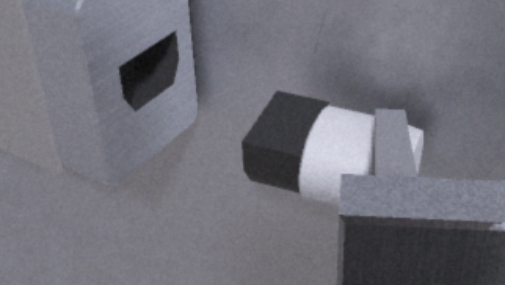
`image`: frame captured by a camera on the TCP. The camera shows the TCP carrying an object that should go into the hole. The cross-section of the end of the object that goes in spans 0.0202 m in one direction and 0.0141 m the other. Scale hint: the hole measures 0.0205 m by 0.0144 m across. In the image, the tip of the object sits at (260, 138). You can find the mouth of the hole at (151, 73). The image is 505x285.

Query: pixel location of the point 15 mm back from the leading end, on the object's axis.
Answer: (321, 153)

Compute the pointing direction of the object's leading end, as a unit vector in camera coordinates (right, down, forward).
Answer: [-0.95, -0.21, 0.22]

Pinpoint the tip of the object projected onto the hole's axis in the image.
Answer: (261, 111)

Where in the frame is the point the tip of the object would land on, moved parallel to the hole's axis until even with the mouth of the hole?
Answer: (153, 99)

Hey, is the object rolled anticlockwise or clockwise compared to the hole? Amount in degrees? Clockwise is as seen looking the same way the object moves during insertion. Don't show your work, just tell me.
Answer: 2° anticlockwise

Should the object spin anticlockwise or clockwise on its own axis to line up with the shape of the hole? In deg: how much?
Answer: 2° clockwise

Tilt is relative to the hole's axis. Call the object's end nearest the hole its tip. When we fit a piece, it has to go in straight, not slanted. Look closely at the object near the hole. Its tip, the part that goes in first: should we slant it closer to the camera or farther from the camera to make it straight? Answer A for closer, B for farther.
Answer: B

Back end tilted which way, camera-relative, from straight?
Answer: Away from the camera.

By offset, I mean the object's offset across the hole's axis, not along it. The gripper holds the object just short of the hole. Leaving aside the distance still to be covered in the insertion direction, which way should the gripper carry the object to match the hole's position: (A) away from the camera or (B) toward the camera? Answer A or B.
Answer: B

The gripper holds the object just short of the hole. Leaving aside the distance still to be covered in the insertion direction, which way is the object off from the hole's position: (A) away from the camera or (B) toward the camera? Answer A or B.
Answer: A

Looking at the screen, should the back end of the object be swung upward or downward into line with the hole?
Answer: downward

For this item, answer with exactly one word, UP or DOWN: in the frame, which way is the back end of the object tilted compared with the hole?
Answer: UP
